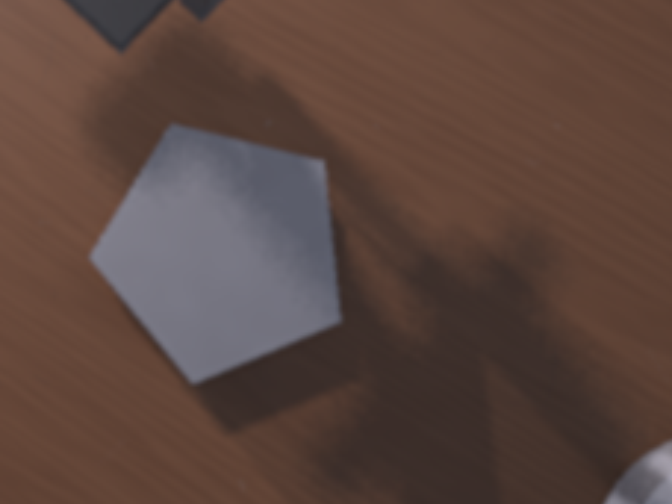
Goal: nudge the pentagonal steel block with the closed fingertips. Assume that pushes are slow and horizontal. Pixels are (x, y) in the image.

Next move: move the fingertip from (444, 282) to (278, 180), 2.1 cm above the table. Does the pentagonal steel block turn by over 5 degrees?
Yes

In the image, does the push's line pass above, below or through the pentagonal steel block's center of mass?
Above it

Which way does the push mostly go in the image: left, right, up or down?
left
